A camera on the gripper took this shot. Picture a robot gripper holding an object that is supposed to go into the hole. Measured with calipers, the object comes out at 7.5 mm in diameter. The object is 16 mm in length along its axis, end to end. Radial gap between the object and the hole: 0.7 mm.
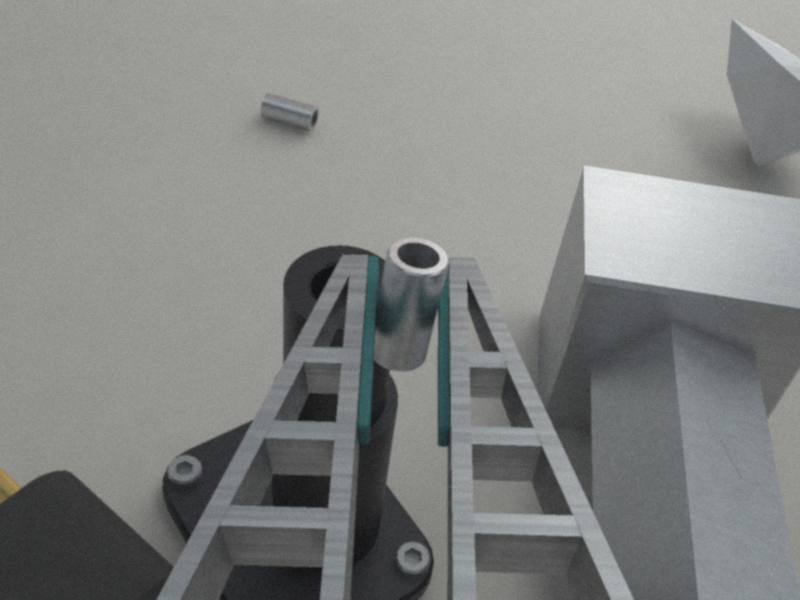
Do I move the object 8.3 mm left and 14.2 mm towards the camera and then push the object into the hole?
No. That move goes the wrong way. Tilt the object's back end 4 degrees left and 7 degrees towards the camera, pivoting on its tip. Move the object 8.3 mm left and 14.2 mm away from the camera. Then slide it straight in.
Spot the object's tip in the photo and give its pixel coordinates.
(397, 351)
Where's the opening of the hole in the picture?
(342, 285)
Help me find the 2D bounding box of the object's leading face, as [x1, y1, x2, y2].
[369, 331, 426, 371]
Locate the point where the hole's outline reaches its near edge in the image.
(339, 307)
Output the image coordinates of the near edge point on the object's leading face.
(396, 371)
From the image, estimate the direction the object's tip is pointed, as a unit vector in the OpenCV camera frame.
[-0.16, 0.76, 0.63]
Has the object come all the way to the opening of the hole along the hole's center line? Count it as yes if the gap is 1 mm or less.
no
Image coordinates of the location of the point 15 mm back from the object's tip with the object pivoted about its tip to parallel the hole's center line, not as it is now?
(409, 268)
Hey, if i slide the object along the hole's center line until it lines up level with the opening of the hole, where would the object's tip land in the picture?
(395, 367)
